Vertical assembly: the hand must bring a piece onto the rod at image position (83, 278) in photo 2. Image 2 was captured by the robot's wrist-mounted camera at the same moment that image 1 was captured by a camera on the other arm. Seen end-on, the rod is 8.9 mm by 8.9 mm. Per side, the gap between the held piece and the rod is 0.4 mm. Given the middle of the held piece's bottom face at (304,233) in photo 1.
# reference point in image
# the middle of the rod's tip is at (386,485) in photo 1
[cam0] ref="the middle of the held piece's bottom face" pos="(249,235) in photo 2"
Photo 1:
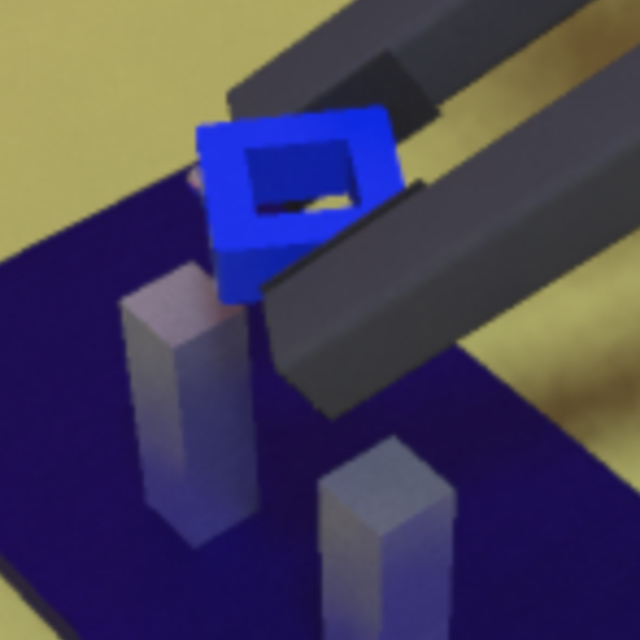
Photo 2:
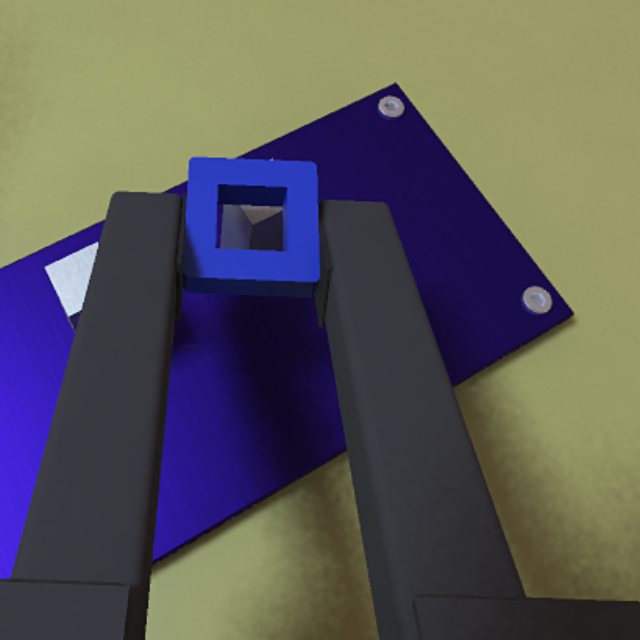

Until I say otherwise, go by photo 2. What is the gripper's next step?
Twist the piece 31° anticlockwise, as seen from its top. Move the piece 25.0 mm to the left and 0.5 mm nearer to the camera. Then slide it straight on.
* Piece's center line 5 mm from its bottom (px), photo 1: (303,189)
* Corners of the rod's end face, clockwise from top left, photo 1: (318,480), (393,436), (455,489), (379,536)
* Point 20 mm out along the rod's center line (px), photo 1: (387,317)
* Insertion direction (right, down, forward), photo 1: [0.01, 0.57, 0.82]
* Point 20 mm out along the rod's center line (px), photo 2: (64,223)
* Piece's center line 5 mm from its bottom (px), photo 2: (251,221)
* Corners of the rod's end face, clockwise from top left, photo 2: (44,267), (97,241), (122,289), (68,316)
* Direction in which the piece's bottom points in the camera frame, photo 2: [-0.03, 0.46, 0.89]
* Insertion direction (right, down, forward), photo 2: [-0.03, 0.46, 0.89]
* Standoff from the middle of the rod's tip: 9.3 mm
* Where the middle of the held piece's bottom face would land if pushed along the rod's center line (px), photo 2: (245,260)
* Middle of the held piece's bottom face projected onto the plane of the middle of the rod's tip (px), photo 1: (307,308)
